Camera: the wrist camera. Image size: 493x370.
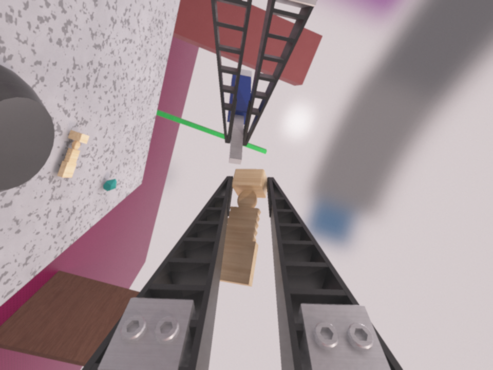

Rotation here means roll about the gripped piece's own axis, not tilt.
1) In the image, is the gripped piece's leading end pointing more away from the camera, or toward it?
Away

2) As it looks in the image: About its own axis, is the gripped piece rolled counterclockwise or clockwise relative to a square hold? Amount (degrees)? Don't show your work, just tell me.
Counterclockwise, 15 degrees

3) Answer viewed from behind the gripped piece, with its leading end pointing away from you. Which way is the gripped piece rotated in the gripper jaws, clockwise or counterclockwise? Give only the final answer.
Counterclockwise
